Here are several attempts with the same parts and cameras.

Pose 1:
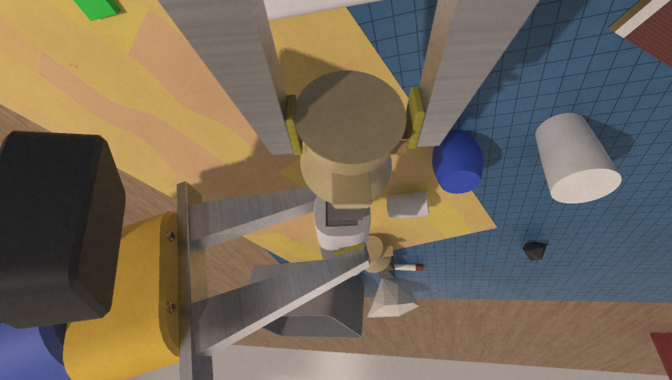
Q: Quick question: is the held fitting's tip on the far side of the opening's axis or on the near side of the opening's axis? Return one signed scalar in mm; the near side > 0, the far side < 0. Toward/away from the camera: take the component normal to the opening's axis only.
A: 2.1

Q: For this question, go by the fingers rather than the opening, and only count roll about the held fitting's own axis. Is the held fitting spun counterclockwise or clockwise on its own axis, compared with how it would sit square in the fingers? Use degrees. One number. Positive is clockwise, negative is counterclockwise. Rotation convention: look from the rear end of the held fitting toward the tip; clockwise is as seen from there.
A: 0

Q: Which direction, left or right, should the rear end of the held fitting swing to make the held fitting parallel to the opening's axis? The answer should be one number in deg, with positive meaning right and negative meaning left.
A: -3

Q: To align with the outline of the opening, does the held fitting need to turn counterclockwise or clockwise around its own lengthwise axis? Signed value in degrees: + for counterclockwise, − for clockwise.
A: 0

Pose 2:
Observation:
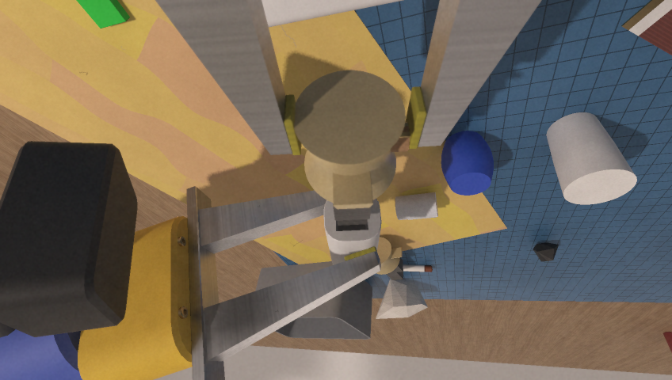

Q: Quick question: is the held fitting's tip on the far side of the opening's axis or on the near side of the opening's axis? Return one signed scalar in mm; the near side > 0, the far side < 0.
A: 0.0

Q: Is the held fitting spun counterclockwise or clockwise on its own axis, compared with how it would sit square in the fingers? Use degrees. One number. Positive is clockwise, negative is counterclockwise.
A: 0

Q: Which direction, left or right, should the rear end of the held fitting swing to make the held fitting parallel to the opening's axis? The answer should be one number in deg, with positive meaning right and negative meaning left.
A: 0

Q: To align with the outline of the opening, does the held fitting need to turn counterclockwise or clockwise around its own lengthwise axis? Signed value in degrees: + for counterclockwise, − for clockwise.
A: 0

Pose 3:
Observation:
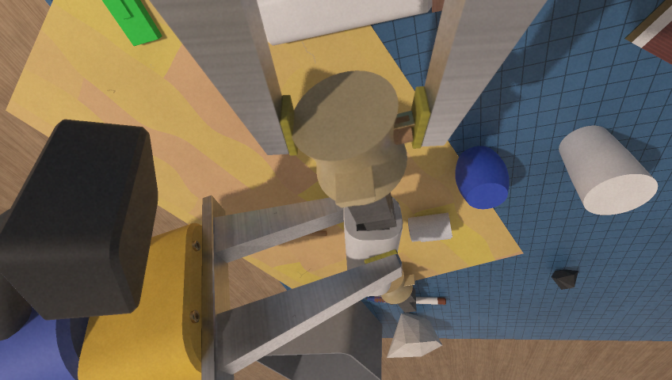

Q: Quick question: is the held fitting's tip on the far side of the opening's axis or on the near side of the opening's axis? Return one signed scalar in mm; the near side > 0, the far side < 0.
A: 1.8

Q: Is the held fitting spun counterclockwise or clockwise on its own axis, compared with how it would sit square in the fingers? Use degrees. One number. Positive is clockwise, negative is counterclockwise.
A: 0

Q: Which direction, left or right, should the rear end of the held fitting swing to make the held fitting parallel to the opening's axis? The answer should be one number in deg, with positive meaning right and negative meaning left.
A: 12

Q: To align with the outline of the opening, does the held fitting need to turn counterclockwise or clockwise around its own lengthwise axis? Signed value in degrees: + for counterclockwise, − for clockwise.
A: 0

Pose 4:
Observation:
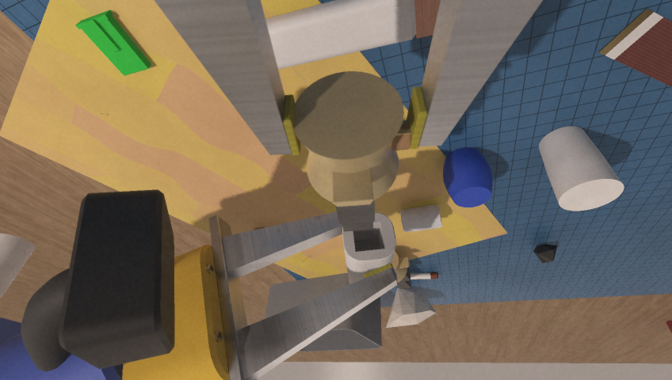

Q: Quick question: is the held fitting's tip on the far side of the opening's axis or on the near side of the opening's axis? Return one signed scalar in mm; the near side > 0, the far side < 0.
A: 0.3

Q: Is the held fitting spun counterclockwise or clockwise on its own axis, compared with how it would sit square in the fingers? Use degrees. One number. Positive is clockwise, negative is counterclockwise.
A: 0

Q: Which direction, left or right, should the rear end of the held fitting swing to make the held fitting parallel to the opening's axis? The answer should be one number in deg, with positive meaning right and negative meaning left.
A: 2

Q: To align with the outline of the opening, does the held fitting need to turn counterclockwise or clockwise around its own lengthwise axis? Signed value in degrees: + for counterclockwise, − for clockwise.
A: 3

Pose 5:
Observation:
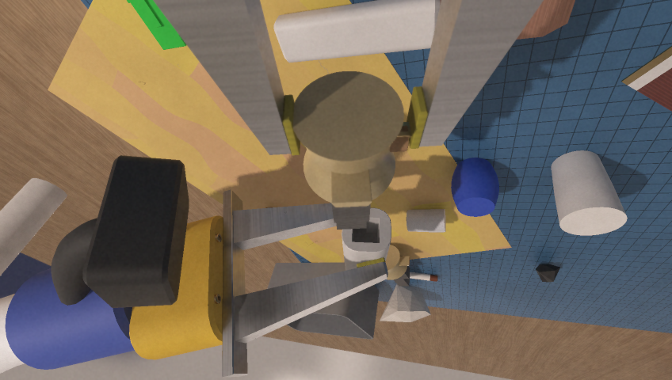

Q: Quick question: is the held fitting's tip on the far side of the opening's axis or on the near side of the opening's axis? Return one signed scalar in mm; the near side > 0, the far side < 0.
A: 5.7

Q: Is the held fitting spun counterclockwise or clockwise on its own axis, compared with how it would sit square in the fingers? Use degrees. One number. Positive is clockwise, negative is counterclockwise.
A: 0

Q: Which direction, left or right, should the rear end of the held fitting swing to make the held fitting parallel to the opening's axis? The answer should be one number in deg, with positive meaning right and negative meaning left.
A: 0

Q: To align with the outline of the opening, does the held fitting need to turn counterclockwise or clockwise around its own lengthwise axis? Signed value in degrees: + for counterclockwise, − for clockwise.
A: -5

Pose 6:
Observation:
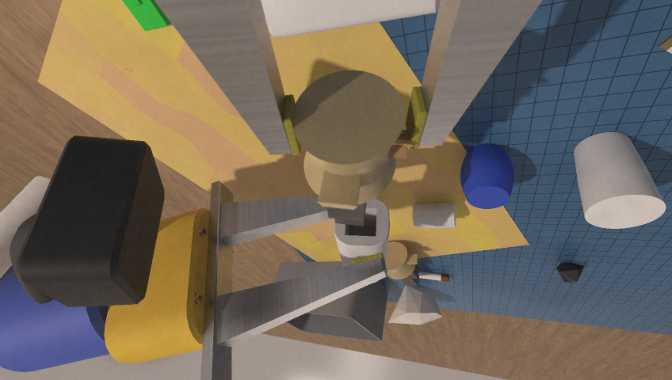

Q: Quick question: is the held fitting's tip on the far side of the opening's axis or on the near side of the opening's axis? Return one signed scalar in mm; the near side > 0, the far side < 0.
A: -0.5

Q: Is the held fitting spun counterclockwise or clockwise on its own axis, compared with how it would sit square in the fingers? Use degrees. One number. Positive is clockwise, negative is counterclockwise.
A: 10

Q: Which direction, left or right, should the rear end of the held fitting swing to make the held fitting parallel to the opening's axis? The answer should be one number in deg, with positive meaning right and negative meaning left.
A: -2

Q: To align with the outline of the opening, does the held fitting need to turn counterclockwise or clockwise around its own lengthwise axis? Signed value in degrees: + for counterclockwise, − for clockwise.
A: 4

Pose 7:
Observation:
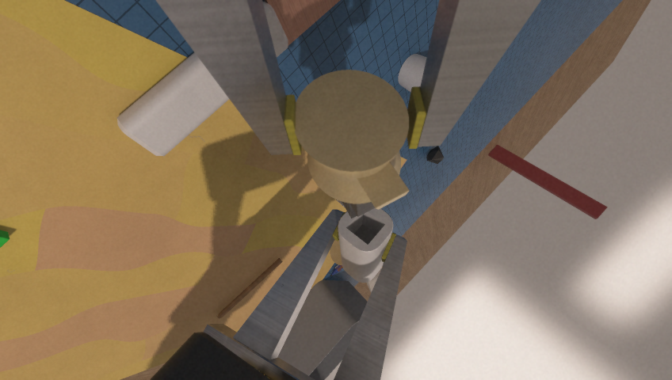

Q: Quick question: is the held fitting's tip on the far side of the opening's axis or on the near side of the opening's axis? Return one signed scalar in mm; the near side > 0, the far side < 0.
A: -1.5

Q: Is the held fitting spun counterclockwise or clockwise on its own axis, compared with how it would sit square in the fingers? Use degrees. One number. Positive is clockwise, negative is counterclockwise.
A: -26

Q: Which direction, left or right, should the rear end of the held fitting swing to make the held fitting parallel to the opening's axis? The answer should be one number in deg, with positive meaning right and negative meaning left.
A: 2

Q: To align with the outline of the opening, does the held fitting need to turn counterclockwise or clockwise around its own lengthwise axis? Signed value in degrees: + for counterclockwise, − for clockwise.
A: 22

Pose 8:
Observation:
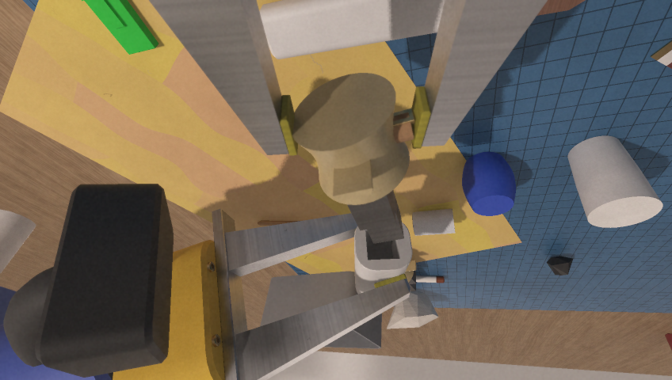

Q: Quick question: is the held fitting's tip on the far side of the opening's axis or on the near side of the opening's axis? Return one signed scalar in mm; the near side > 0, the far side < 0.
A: -1.4

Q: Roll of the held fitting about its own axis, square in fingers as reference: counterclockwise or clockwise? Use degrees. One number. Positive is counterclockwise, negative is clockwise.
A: -2

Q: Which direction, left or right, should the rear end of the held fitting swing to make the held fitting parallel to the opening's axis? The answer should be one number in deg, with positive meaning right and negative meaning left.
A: 18

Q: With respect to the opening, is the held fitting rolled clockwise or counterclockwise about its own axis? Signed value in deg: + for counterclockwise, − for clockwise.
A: 0
